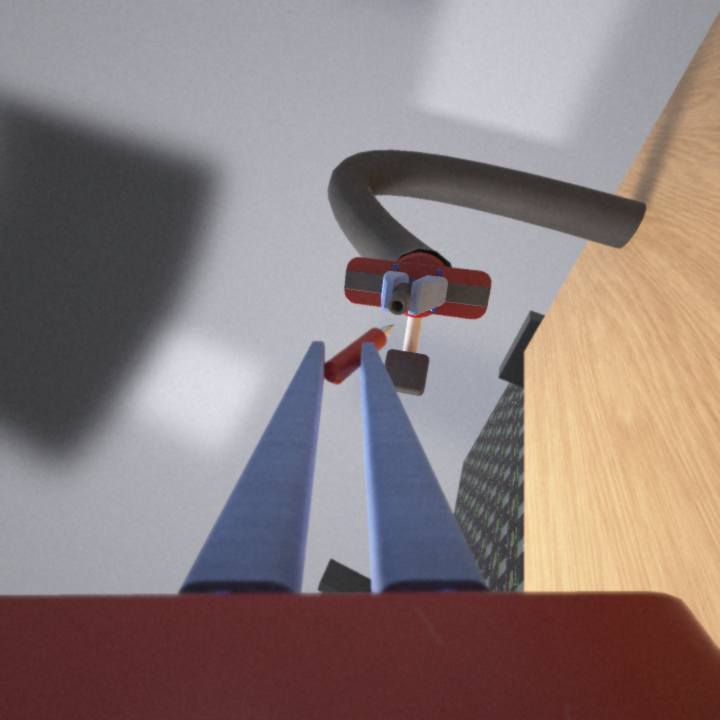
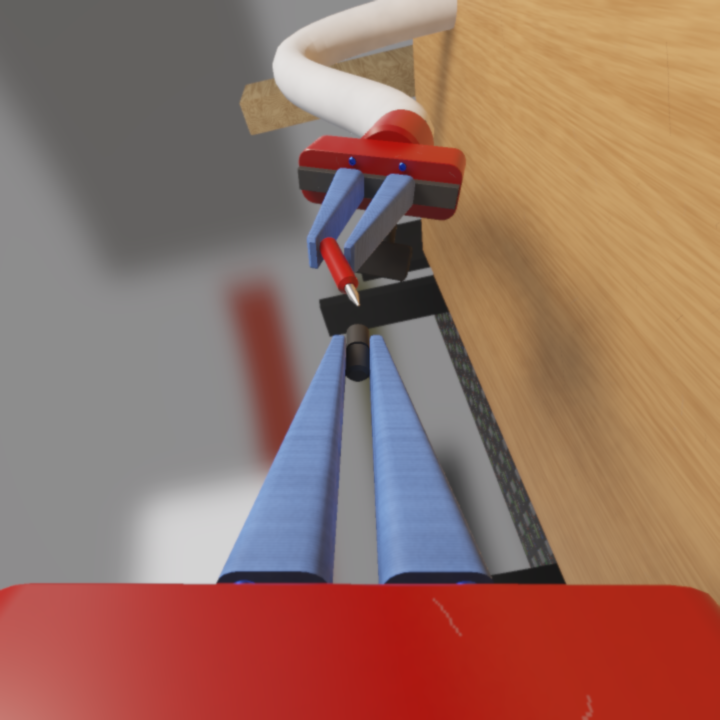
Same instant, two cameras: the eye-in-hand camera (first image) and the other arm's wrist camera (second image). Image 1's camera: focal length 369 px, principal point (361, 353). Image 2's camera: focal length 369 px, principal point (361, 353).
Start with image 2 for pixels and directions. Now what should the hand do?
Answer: Tilt the held pin's rear end 19° to the right and 2° away from the viewer, pivoting on its leading end. Move the held pin 5.0 mm away from the viewer. Then slide it straight in.
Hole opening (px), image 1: (397, 306)
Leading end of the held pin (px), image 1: (393, 325)
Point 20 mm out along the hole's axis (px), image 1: (390, 322)
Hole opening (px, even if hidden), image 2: (358, 332)
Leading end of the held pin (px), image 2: (358, 305)
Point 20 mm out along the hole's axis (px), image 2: (358, 302)
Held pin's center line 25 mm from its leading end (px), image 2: (341, 272)
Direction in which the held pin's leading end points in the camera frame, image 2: [0.33, 0.71, -0.62]
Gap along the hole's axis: 11.8 mm
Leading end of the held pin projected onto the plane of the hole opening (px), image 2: (358, 323)
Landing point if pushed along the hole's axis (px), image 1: (396, 315)
